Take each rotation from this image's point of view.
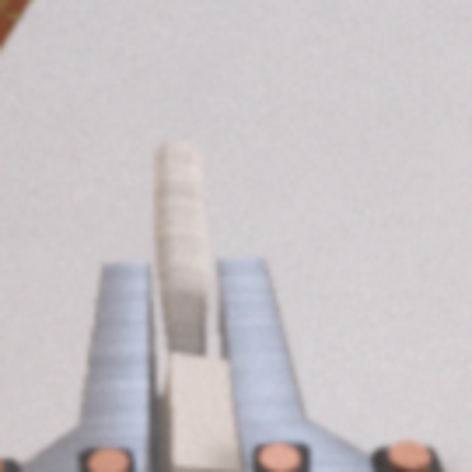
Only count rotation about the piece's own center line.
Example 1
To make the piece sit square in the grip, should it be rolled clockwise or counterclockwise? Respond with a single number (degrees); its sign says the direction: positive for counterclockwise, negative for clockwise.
12

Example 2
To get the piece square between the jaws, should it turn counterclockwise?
yes
